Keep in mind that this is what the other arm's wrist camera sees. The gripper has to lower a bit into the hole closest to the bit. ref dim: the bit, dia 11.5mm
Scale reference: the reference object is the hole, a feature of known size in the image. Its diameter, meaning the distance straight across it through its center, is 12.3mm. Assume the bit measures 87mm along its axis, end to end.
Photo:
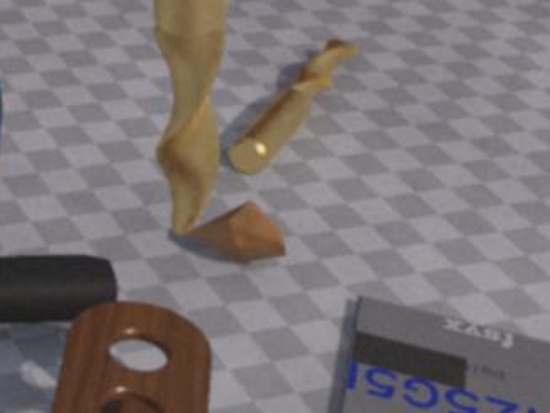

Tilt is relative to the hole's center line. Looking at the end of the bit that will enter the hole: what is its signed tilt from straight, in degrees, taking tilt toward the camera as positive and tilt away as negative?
-18°

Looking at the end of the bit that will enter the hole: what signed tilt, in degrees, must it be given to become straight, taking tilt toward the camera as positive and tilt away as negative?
18°

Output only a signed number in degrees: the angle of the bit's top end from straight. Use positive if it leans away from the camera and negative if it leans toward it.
-18

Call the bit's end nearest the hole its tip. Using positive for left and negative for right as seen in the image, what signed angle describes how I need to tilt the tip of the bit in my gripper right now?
7°

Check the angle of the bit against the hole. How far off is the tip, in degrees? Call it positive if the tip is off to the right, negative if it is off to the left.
+7°

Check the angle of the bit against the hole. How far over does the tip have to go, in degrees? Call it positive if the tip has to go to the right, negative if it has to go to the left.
-7°

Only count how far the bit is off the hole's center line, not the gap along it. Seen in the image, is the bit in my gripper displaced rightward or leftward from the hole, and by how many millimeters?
Rightward, 3.1 mm

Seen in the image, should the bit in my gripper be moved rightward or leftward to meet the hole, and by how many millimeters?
Leftward, 3.1 mm
